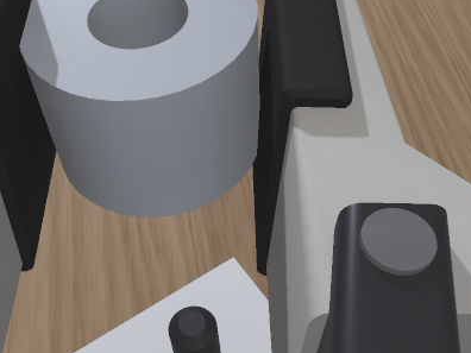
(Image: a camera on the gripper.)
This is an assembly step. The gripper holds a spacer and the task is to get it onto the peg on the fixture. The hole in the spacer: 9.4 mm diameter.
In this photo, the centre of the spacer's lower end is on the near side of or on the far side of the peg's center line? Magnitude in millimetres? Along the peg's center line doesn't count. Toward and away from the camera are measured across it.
0 mm

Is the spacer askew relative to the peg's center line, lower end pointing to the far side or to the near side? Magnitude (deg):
0 deg
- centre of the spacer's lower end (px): [160, 136]
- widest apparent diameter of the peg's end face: 28 px
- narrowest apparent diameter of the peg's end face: 25 px
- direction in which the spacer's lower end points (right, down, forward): [0.06, 0.65, 0.76]
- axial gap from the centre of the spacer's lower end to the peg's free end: 44 mm
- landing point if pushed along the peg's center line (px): [195, 322]
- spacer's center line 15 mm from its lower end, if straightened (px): [140, 32]
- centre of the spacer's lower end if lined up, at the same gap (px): [155, 138]
